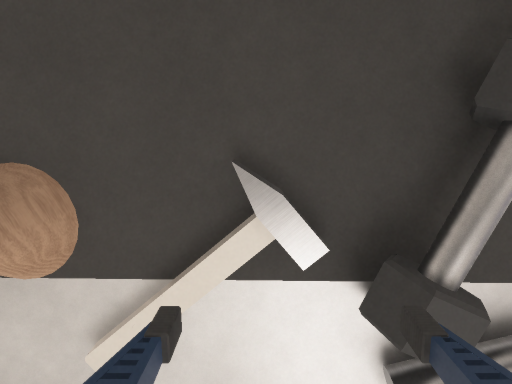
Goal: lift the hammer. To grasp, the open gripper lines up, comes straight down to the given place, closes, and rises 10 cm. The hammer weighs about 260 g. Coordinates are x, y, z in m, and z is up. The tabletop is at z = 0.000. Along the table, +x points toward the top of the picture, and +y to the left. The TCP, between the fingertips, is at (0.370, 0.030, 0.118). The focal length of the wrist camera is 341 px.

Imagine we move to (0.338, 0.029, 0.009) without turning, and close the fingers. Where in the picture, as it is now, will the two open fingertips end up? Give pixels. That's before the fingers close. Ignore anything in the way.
(221, 274) and (334, 274)

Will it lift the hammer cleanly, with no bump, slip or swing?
No

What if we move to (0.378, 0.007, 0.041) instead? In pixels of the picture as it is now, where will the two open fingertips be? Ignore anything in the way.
(250, 233) and (386, 232)

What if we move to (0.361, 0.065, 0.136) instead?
(55, 377) and (305, 377)

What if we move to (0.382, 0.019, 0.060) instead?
(226, 235) and (376, 234)

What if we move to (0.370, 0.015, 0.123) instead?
(222, 328) and (451, 328)
